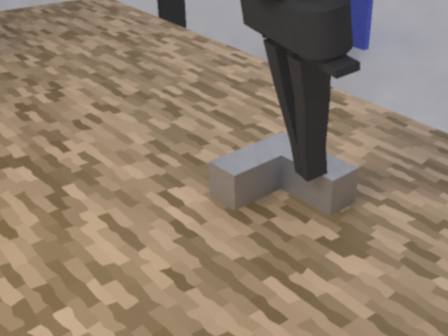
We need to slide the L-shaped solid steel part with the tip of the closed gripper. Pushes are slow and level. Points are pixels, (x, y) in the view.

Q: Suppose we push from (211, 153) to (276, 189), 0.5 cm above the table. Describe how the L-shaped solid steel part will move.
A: It slides, and turns counterclockwise by about 20° (seen from above).
